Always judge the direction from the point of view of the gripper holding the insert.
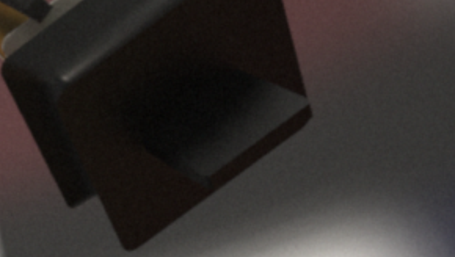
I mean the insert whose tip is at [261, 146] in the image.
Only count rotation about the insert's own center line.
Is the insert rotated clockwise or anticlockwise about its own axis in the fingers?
Anticlockwise
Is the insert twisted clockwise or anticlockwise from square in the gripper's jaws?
Anticlockwise
